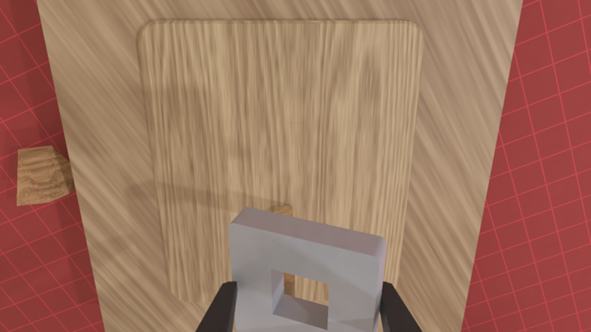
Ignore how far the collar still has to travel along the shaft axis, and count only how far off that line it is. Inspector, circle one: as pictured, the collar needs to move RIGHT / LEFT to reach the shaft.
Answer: Left
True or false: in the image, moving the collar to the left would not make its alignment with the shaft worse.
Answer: True
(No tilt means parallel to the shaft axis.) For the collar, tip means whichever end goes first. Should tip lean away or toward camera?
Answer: away
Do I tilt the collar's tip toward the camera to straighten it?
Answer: No.
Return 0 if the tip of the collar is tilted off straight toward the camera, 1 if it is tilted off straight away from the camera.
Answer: 0
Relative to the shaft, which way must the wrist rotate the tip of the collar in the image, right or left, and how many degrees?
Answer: Left, 23 degrees
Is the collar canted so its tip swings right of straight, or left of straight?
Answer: Right
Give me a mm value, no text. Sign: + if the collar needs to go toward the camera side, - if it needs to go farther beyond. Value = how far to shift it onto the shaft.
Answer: -14.8
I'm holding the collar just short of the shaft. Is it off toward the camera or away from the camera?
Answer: It's off toward the camera.
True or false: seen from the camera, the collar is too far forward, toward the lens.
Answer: True
